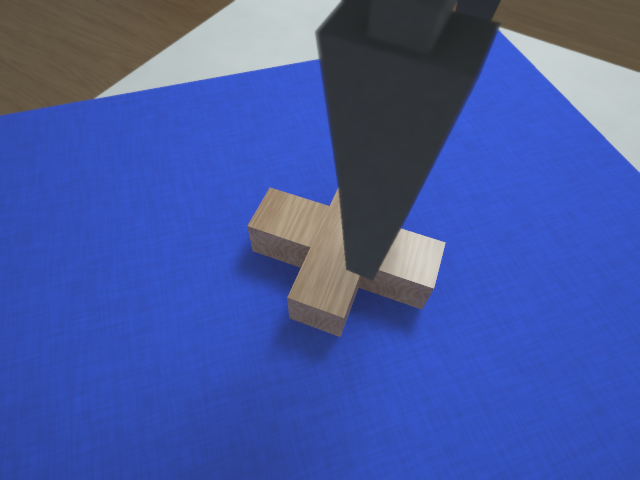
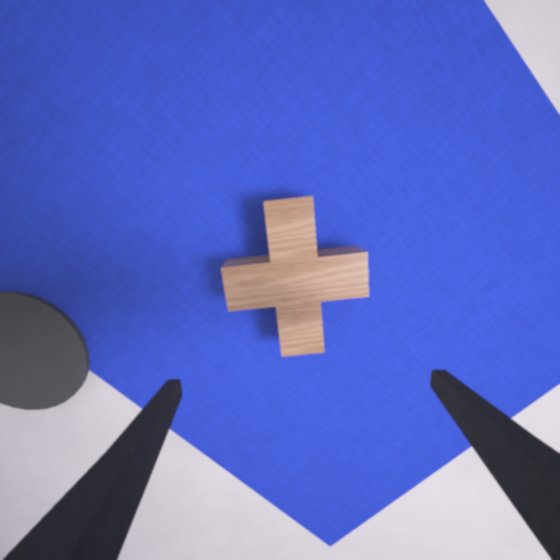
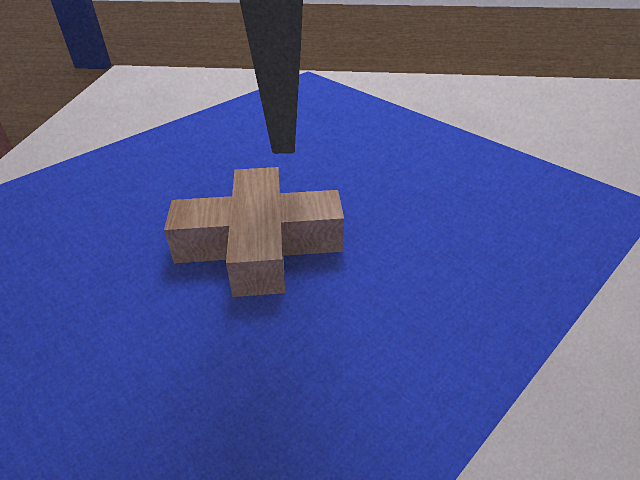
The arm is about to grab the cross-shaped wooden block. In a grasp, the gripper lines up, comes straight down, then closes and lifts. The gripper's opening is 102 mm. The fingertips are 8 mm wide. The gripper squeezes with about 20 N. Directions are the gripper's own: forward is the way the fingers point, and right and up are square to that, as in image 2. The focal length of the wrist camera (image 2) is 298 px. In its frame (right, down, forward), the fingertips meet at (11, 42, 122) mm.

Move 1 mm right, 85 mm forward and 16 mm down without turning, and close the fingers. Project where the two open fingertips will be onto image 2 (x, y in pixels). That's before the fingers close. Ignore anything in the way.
(222, 331) and (368, 326)

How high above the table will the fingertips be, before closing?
7 mm

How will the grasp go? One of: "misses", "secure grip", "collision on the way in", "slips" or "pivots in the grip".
secure grip

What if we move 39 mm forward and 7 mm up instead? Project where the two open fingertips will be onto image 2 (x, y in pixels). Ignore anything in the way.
(202, 328) and (395, 321)

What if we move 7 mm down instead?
(183, 400) and (428, 391)

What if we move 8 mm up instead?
(179, 370) and (432, 360)

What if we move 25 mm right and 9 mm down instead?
(243, 402) and (487, 393)
